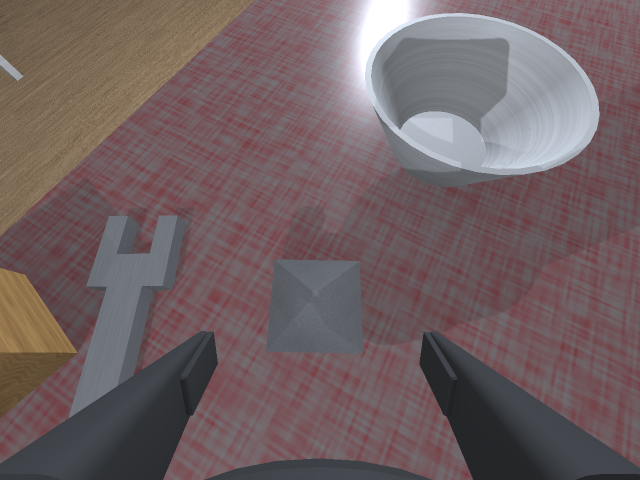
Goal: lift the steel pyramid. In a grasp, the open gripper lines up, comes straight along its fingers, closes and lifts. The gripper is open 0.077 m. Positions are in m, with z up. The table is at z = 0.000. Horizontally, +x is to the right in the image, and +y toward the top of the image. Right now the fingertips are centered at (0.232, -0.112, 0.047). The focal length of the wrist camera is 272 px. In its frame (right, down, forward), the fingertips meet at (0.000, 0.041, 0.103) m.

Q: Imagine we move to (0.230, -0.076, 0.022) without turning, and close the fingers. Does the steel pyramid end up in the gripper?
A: No
